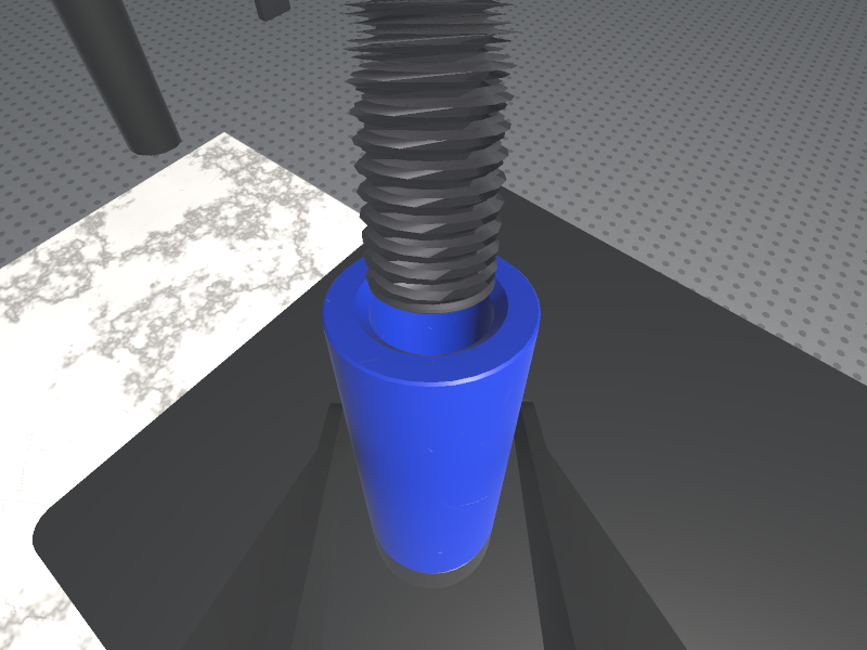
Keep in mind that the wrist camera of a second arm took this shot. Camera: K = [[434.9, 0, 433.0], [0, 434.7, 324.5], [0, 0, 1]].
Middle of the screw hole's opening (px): (431, 299)
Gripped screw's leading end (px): (431, 281)
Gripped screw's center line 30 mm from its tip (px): (430, 51)
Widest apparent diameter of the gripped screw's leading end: 118 px
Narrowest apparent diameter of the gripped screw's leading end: 59 px
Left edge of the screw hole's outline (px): (367, 299)
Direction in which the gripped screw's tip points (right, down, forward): [0.00, 0.82, 0.58]
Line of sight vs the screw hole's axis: 50 degrees
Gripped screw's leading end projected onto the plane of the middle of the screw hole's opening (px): (431, 299)
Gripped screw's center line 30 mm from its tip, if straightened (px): (430, 57)

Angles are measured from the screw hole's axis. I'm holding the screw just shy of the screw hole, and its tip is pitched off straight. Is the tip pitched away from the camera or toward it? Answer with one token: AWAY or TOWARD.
TOWARD

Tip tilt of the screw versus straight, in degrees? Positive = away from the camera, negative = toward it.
-9°

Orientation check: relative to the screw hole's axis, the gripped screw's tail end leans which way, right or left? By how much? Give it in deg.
0 degrees

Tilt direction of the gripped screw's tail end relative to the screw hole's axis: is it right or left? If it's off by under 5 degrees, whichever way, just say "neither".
neither
